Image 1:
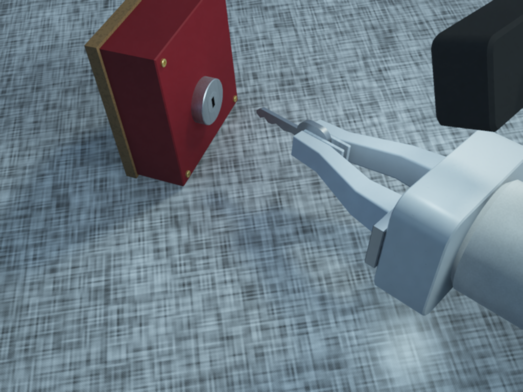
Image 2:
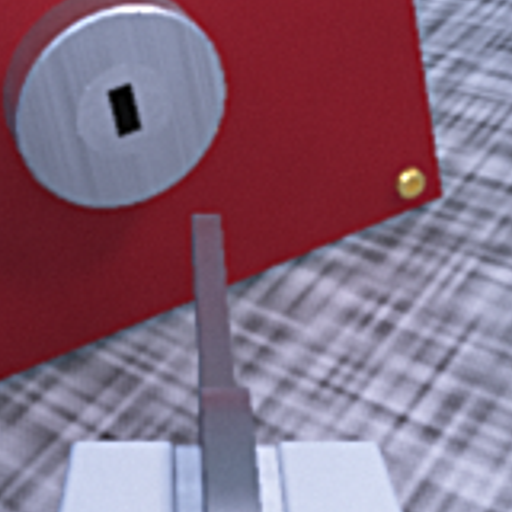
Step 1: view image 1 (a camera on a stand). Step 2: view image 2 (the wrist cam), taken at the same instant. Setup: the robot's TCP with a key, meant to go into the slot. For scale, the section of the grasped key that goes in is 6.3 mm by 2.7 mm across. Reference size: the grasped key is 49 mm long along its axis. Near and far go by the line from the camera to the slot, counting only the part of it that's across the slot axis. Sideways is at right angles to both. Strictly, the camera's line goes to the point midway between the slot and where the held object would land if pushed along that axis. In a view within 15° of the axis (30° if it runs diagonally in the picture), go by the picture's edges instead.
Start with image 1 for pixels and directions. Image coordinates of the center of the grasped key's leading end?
(257, 110)
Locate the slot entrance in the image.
(213, 102)
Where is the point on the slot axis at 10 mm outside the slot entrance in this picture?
(229, 105)
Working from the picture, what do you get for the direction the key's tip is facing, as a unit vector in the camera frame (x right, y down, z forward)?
[-0.75, -0.47, 0.47]
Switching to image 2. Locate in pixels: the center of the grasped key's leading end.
(205, 222)
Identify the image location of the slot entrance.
(124, 110)
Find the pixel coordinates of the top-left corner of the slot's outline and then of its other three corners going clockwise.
(106, 90), (131, 82), (142, 129), (118, 138)
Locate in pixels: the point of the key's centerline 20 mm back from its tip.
(214, 366)
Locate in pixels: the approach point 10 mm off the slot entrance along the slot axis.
(151, 149)
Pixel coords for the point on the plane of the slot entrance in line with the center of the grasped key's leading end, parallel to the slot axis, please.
(121, 101)
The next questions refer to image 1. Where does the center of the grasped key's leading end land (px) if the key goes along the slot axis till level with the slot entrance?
(212, 100)
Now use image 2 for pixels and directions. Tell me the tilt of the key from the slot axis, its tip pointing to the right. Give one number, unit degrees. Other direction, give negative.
18
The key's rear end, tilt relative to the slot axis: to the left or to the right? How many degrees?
18° left
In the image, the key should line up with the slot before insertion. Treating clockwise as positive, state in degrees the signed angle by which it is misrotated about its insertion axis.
+12°
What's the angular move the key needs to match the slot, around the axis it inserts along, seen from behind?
12 degrees counterclockwise
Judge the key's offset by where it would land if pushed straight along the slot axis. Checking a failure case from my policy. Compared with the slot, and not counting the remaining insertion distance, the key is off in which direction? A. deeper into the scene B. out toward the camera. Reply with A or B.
B
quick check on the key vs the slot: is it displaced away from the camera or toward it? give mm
toward the camera, 1.2 mm
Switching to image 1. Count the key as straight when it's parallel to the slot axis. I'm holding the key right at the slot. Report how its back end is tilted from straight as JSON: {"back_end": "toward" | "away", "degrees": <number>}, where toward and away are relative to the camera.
{"back_end": "toward", "degrees": 14}
